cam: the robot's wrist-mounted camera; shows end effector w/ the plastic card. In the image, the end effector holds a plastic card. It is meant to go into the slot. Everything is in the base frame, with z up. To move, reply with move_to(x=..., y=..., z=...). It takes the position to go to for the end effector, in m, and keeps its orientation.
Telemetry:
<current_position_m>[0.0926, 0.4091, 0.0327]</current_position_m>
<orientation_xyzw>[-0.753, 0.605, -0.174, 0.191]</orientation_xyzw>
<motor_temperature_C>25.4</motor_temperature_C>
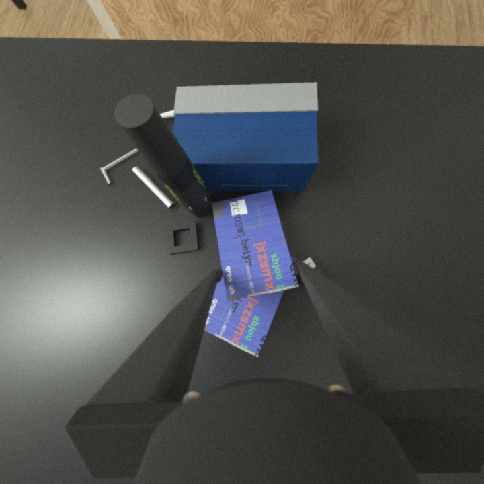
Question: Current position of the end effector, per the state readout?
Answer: [0.0926, 0.4091, 0.0327]
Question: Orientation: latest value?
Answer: [-0.753, 0.605, -0.174, 0.191]
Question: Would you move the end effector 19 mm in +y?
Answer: move_to(x=0.0926, y=0.4281, z=0.0327)
